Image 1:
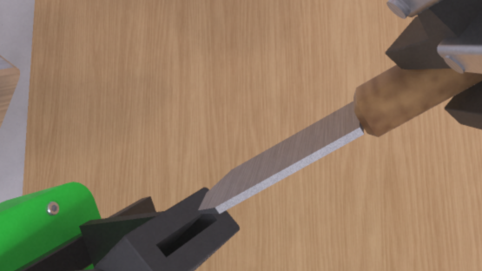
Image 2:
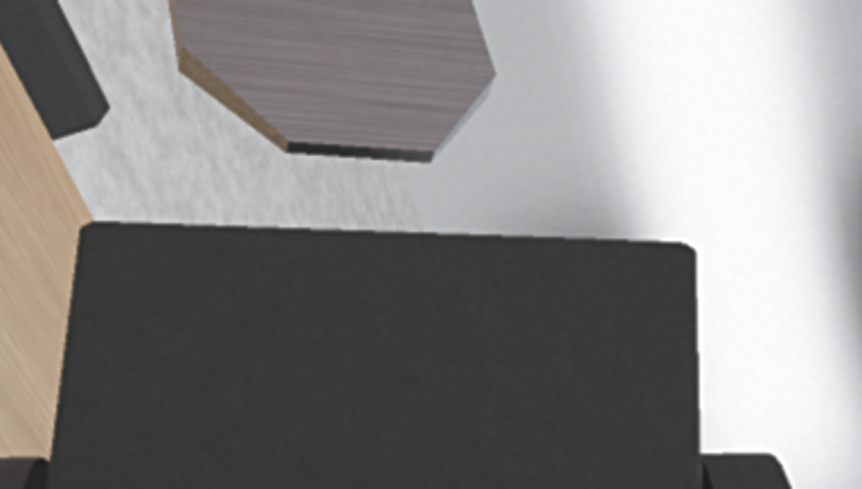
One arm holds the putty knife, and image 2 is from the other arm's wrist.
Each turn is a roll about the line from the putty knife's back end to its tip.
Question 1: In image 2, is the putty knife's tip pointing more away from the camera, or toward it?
toward
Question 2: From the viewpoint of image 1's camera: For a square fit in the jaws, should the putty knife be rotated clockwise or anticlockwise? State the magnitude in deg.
clockwise, 1 degree
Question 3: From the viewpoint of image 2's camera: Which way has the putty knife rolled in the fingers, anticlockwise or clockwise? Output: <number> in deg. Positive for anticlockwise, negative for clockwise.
-1
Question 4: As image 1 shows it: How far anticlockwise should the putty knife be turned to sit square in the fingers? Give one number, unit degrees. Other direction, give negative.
-1
